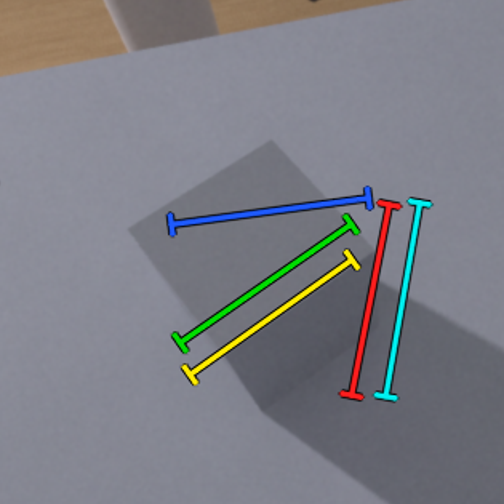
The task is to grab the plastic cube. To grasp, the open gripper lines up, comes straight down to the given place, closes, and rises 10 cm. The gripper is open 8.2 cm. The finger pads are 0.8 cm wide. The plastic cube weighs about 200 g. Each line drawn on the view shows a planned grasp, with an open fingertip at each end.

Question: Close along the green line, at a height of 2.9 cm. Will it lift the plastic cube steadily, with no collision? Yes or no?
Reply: Yes
